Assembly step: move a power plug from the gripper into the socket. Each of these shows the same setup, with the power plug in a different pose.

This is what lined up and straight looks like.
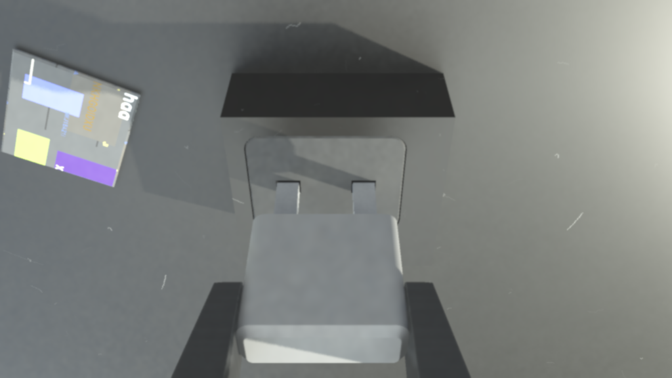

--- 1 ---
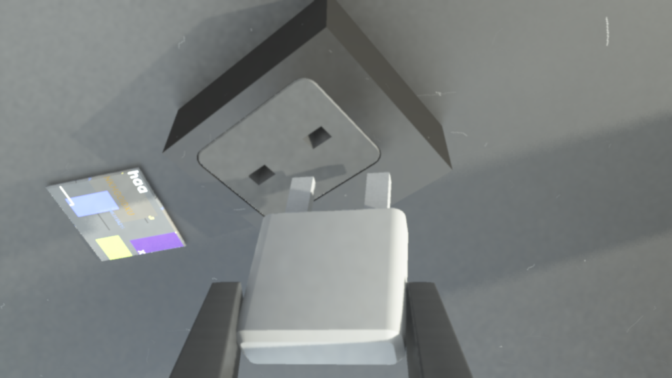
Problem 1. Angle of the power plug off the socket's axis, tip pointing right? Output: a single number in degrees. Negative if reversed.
5

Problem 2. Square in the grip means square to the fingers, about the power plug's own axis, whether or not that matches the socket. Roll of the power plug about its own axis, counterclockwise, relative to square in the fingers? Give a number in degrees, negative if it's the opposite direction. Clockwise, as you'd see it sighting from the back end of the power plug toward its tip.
10

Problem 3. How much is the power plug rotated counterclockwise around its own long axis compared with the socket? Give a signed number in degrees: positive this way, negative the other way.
-29

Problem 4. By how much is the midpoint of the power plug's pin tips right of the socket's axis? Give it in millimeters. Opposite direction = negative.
16

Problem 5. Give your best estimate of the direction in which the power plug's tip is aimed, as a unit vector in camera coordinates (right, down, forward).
[0.10, -0.72, 0.69]

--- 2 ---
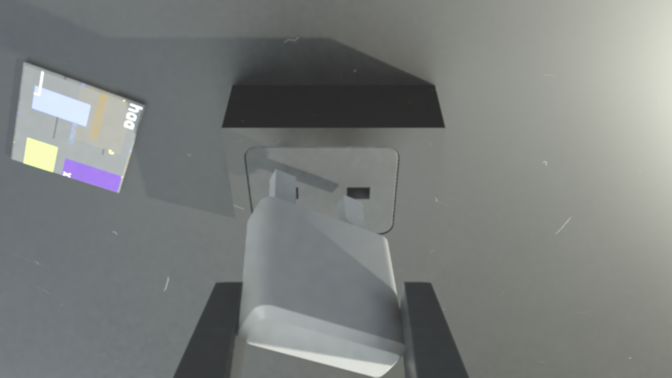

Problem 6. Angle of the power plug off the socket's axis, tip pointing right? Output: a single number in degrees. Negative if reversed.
-3

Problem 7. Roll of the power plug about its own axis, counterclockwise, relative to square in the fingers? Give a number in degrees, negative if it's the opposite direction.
-29

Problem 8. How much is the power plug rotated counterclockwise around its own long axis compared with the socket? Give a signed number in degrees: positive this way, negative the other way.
-29

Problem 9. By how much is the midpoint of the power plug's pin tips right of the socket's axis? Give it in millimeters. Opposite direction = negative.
-2

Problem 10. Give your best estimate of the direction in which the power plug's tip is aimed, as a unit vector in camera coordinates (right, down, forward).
[-0.06, -0.64, 0.77]

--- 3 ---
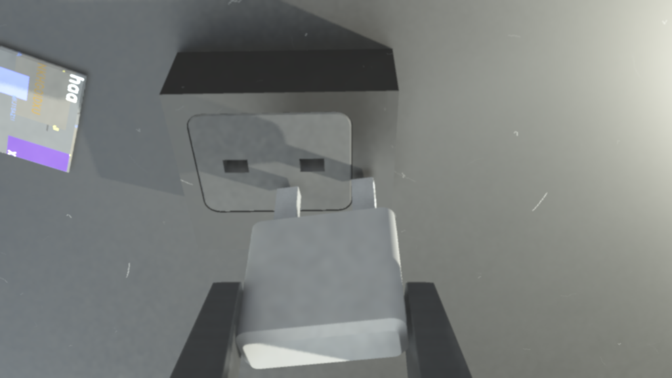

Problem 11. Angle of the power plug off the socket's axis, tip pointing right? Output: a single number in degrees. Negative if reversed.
0

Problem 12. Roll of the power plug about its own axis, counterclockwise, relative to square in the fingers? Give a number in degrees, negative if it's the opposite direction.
9

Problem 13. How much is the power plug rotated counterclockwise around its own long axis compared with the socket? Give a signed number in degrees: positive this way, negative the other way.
8

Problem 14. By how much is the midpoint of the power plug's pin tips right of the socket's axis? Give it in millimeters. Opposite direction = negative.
15

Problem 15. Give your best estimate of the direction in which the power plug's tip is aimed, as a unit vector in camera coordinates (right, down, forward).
[0.00, -0.66, 0.75]

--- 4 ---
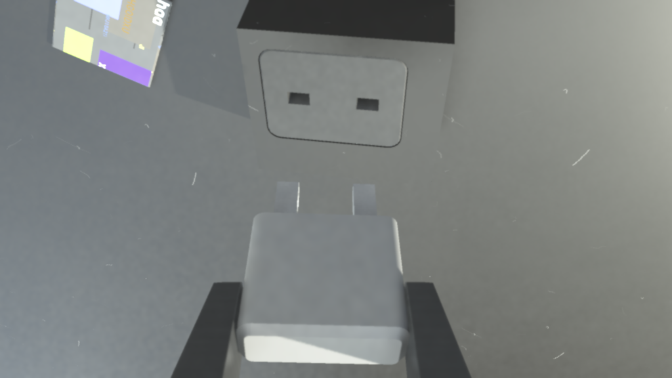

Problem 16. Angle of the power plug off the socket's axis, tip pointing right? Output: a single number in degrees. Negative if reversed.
-7

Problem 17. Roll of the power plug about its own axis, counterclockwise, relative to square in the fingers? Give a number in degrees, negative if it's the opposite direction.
-2

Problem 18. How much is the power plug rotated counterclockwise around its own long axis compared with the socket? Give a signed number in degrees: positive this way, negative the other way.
-2

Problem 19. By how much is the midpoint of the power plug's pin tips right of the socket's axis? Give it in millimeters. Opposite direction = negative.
3

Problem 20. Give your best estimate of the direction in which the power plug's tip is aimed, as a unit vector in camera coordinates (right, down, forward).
[0.00, -0.66, 0.75]

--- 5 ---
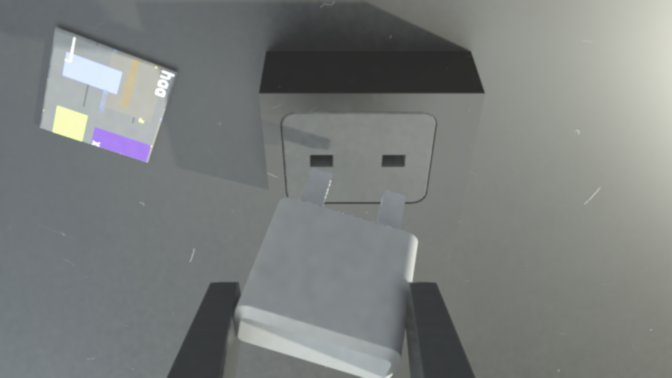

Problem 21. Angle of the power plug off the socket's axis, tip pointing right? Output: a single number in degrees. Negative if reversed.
12

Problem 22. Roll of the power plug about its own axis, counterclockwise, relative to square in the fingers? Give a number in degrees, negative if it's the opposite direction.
-12

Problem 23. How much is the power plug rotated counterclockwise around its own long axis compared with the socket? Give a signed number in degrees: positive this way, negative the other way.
-12

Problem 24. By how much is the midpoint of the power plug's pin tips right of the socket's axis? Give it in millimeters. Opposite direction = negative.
0

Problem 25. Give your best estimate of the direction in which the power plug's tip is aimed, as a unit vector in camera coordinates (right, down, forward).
[0.21, -0.67, 0.72]

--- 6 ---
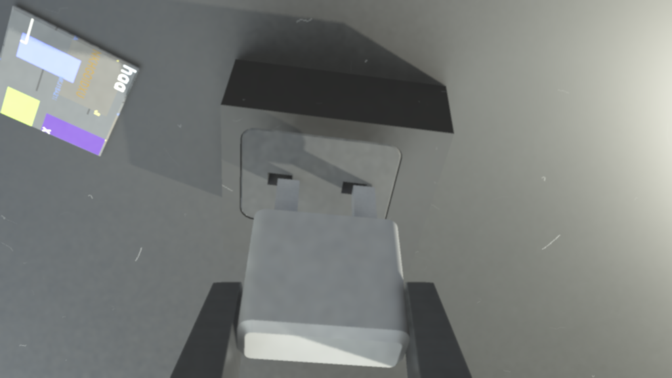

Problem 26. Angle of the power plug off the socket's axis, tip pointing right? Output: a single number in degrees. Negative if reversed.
-2

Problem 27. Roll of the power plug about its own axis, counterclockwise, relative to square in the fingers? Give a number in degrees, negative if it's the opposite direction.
-7

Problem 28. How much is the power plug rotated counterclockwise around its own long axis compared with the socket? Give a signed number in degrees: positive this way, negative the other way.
0

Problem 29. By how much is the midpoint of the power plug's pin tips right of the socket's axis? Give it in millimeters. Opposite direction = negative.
3

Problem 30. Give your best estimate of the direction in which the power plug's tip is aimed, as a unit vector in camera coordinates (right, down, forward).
[0.00, -0.66, 0.75]

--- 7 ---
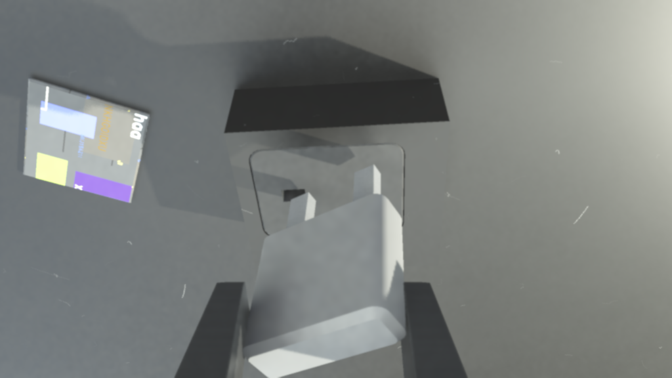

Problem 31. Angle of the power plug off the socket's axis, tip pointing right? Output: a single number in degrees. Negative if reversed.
3

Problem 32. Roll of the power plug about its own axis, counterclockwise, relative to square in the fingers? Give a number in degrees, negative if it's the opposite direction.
31

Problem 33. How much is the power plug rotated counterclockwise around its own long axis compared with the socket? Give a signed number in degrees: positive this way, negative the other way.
28

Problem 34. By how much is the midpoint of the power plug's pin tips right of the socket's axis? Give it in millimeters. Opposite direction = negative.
1

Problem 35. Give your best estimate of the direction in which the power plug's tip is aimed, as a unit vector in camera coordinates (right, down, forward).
[0.06, -0.66, 0.75]
